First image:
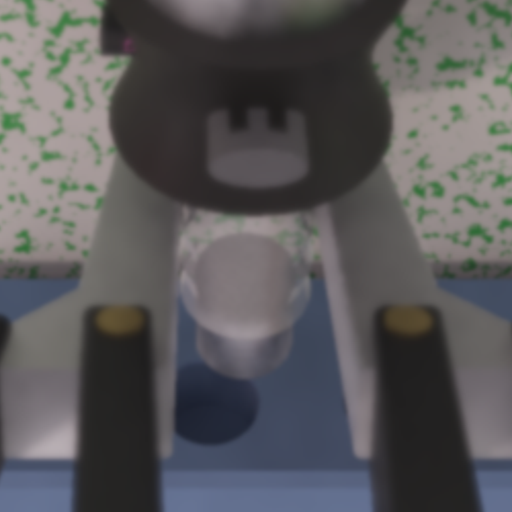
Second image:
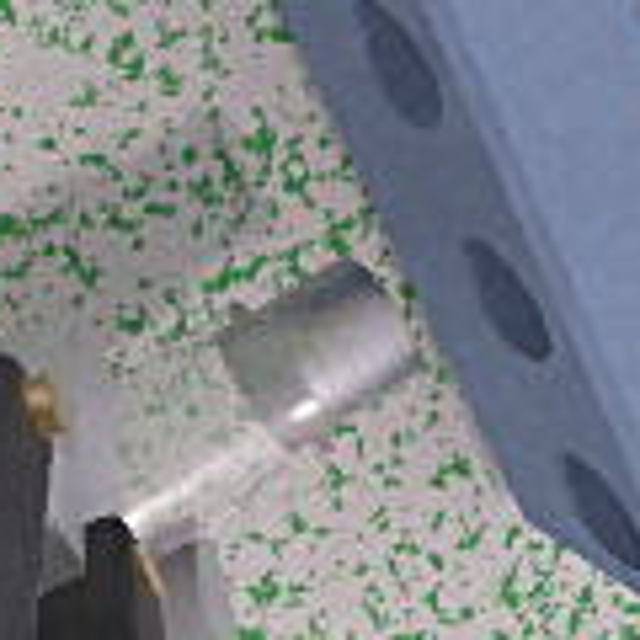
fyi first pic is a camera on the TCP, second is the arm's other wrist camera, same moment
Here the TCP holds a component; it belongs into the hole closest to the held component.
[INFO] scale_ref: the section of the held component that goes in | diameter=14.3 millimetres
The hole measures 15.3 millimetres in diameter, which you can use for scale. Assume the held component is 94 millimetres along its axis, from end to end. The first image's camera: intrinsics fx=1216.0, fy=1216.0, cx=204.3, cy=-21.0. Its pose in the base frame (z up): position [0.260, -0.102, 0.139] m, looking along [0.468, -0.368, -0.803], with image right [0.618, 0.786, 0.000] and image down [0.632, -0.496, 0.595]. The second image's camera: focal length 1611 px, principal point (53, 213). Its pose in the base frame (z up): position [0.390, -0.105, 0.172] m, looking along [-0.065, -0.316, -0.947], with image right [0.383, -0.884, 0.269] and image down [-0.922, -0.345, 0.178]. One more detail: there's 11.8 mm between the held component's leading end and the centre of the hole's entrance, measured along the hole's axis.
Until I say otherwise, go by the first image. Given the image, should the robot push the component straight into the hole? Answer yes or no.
No. Move the component 4.9 mm left and 2.4 mm toward the camera. Then push it straight in.
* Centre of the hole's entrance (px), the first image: (209, 400)
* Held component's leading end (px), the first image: (243, 340)
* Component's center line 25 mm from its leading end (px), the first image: (246, 225)
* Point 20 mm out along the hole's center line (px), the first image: (210, 317)
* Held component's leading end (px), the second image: (379, 313)
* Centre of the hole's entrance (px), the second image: (501, 298)
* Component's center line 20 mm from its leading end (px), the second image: (218, 416)
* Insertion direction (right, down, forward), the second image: [0.85, -0.51, 0.14]
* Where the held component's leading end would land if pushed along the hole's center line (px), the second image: (472, 254)
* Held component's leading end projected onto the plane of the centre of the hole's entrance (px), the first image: (241, 387)
